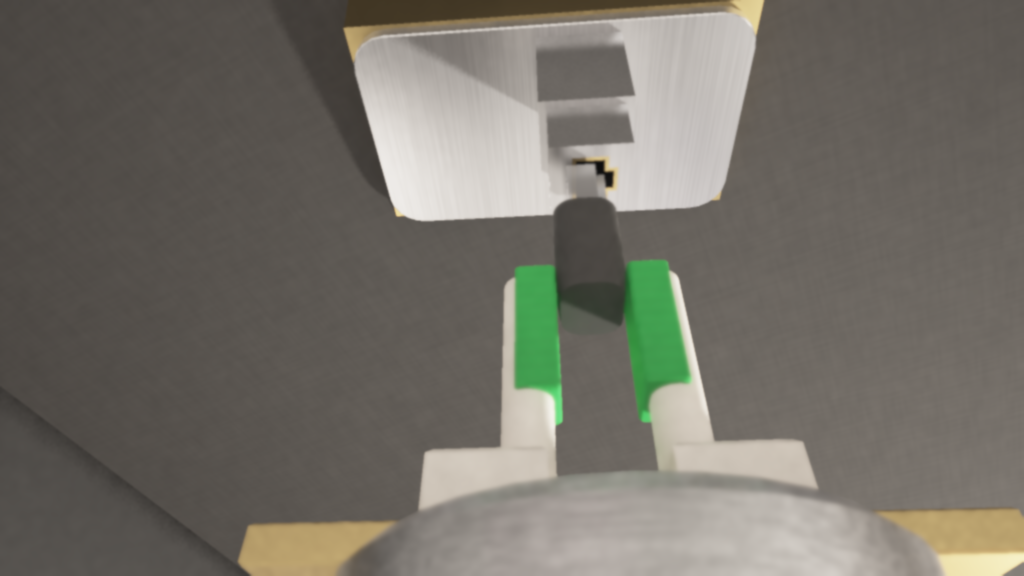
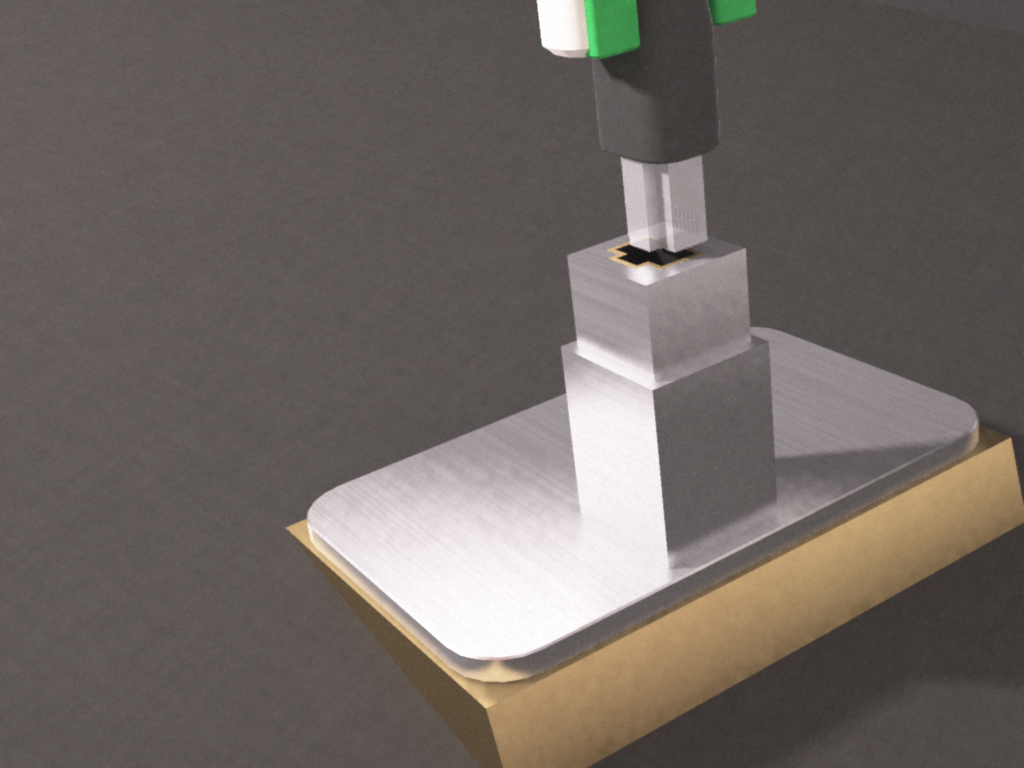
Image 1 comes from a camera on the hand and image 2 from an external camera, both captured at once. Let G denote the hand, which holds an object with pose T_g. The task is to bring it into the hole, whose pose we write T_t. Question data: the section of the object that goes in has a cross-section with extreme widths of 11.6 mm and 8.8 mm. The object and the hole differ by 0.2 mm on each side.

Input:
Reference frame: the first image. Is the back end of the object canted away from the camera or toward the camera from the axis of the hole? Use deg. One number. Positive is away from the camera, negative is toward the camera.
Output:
0.0
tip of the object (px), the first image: [580, 183]
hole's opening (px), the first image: [590, 180]
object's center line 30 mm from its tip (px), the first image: [589, 276]
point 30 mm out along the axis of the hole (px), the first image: [600, 271]
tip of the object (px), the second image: [667, 239]
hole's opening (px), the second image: [655, 251]
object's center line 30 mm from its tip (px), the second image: [651, 49]
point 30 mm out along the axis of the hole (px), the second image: [638, 62]
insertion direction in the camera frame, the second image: [0.12, 0.90, 0.42]
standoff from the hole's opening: 1 mm
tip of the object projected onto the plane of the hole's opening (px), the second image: [668, 247]
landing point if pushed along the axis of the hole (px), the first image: [579, 180]
